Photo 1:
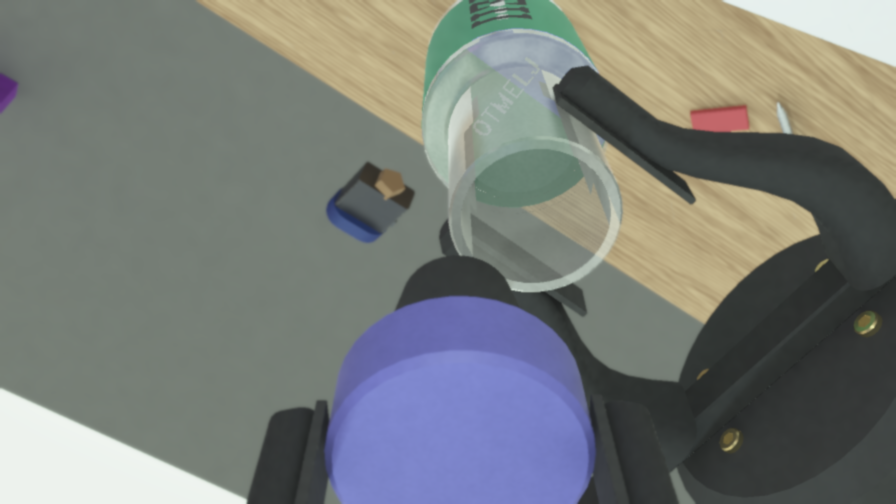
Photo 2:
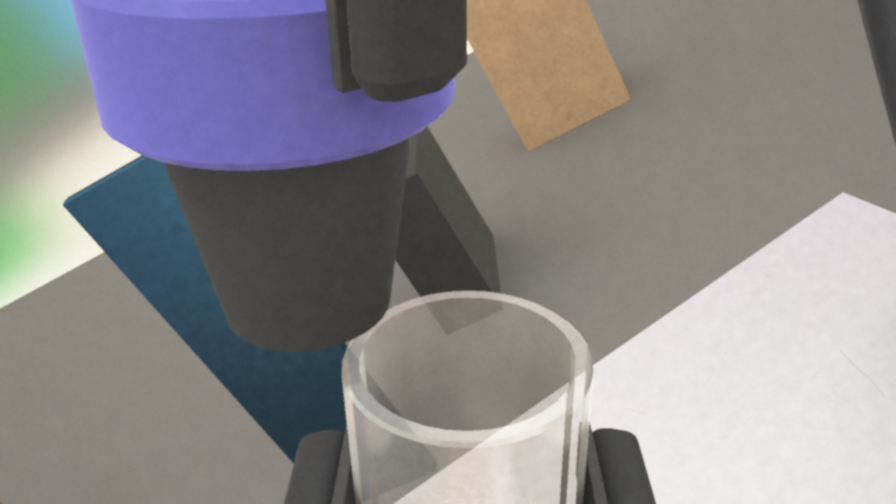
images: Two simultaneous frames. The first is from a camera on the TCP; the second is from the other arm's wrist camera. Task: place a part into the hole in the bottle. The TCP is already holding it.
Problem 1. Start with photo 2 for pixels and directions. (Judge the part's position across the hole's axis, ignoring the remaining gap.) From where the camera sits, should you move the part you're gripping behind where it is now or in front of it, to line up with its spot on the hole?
In front
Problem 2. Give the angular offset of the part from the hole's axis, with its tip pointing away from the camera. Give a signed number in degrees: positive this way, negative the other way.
0
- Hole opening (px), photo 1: (535, 218)
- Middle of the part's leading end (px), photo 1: (456, 303)
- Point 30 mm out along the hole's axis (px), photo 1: (558, 324)
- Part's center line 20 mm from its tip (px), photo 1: (458, 381)
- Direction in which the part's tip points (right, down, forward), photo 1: [-0.01, -0.48, 0.88]
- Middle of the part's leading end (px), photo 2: (309, 302)
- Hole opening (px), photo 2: (467, 356)
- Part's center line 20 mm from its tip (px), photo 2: (288, 134)
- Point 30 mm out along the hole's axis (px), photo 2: (464, 98)
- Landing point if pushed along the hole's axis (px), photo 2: (314, 343)
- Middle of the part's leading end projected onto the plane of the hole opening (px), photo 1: (456, 285)
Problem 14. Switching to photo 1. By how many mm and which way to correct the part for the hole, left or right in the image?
14.0 mm right
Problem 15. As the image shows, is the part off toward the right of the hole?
No
